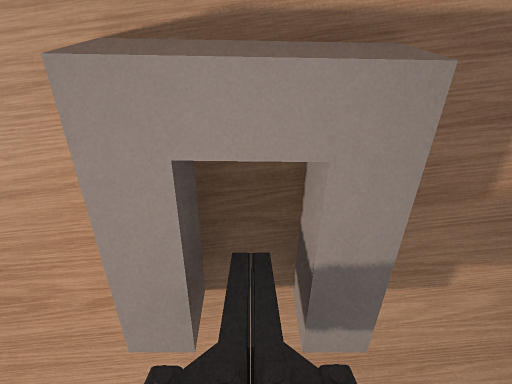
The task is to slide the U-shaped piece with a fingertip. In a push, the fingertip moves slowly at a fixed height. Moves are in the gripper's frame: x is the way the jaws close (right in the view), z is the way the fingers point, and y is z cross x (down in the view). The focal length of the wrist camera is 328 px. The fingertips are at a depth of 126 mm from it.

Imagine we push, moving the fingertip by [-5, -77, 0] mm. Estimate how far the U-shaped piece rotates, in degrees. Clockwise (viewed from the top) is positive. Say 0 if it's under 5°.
0

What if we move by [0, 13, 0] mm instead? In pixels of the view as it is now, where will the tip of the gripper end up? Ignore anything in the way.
[250, 299]

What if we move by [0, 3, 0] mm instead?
[250, 281]
